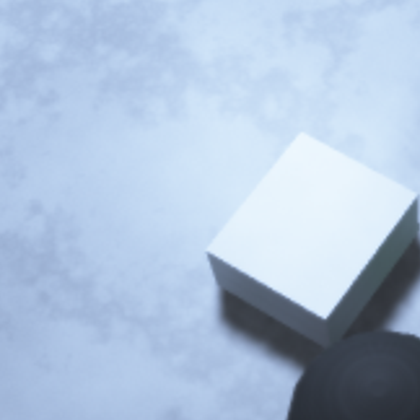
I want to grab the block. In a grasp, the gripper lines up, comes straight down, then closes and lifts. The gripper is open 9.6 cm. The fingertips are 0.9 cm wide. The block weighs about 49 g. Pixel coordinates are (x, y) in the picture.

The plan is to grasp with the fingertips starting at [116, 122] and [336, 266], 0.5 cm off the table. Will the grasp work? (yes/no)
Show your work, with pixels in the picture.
Way in: a finger hits the block at [324, 255].
Answer: no
